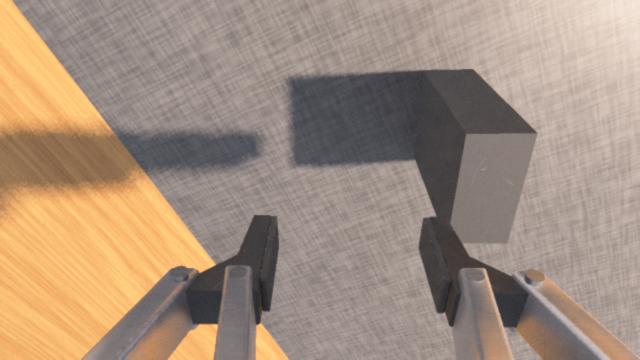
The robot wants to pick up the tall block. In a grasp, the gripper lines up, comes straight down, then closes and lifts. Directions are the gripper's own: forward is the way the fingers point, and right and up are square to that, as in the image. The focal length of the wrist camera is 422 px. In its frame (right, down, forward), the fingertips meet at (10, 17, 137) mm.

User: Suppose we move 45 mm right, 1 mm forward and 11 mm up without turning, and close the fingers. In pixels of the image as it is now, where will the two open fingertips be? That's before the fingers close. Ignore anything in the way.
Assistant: (422, 201) and (569, 202)

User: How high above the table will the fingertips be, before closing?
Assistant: 73 mm

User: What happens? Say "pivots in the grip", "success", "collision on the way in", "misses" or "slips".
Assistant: misses
